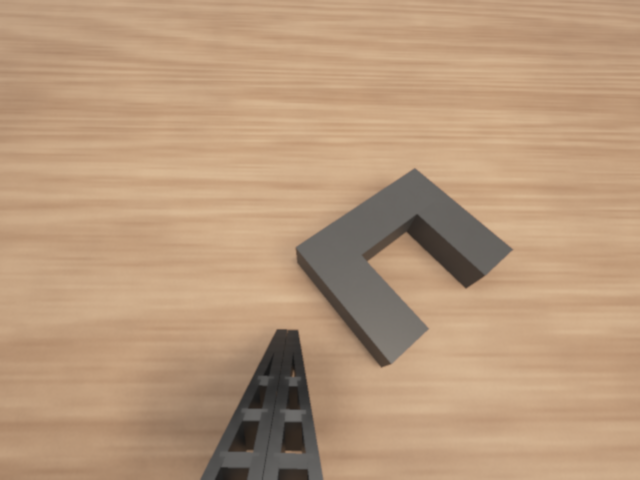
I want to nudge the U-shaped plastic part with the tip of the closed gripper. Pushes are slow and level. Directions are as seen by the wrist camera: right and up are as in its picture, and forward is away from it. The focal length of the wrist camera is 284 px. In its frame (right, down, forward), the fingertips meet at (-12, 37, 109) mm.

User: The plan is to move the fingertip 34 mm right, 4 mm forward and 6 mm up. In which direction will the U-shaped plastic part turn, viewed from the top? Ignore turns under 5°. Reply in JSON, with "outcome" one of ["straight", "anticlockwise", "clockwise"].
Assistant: {"outcome": "anticlockwise"}

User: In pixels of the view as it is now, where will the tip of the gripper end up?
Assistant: (372, 316)

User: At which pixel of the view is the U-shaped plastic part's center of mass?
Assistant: (393, 249)
